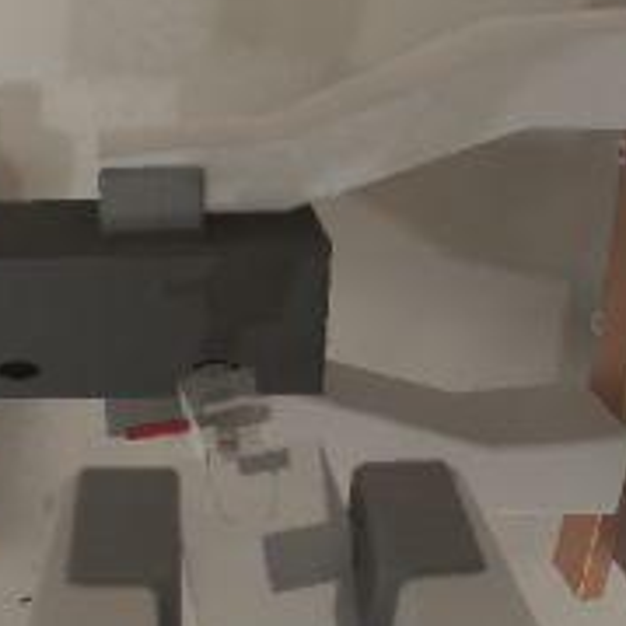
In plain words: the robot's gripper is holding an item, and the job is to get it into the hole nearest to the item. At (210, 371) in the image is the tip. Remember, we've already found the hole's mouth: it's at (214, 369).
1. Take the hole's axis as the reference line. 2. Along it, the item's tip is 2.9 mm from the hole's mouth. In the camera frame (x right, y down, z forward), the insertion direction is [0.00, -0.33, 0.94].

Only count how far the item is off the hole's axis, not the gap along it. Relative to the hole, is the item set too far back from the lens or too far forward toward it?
Too far forward toward the lens, 1.2 mm.

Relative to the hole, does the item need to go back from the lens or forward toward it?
Back from the lens, 1.2 mm.

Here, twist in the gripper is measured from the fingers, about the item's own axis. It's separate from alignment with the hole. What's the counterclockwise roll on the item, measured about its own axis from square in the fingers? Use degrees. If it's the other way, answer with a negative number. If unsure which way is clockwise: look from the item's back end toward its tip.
8.8

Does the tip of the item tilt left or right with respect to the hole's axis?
left

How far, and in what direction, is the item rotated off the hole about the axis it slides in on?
8.7 degrees counterclockwise

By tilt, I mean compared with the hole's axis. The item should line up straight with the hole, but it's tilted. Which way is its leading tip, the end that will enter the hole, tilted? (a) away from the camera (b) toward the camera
a

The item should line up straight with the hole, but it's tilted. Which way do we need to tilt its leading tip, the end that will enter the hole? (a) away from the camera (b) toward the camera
b
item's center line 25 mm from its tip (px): (233, 448)
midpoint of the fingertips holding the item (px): (260, 546)
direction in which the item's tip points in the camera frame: [-0.04, -0.24, 0.97]
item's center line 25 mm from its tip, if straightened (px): (223, 466)
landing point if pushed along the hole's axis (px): (209, 362)
